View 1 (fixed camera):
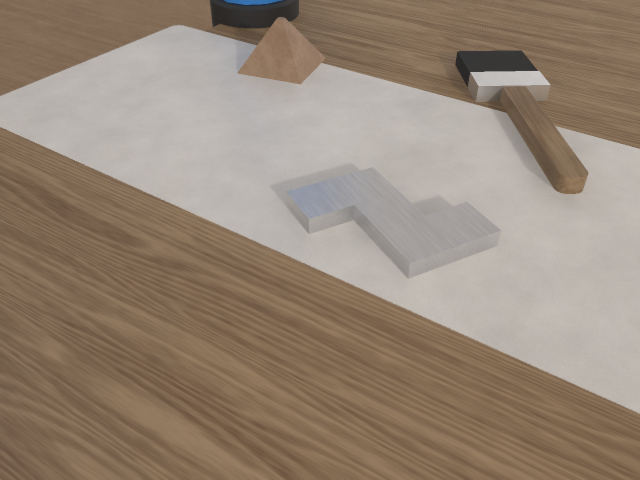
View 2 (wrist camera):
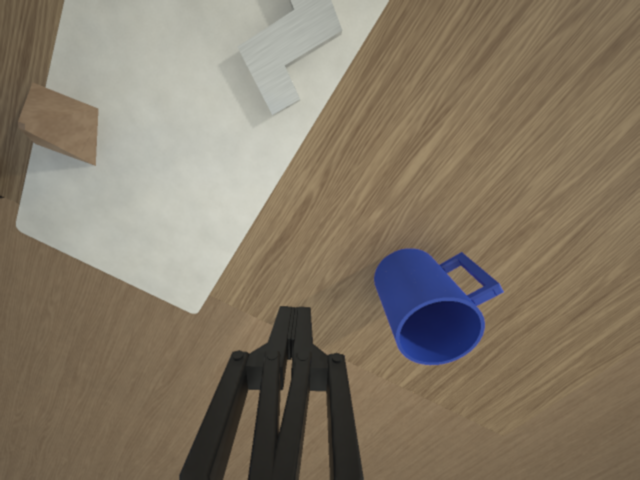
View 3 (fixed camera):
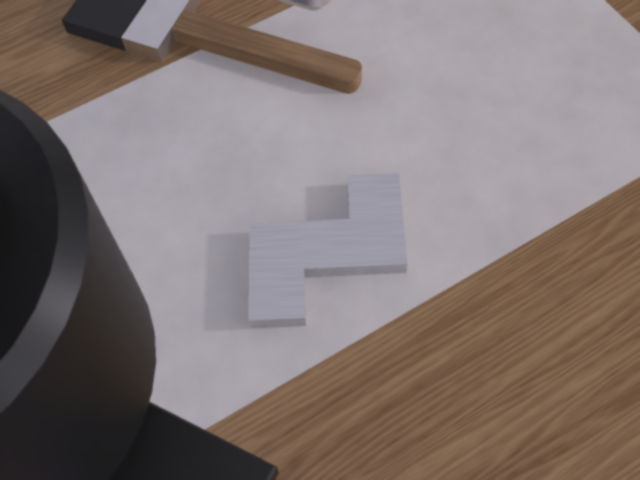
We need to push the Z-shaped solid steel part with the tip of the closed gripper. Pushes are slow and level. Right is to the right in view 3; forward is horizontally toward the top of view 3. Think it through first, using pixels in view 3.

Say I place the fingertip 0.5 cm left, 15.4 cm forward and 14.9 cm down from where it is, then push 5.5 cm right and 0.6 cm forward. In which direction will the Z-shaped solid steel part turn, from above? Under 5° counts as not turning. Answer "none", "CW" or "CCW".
Center of mass: (327, 248)
Path: (204, 264) to (304, 252)
The line of the push goes through the center of mass.
That leaves almost no lever to turn it.
Answer: none
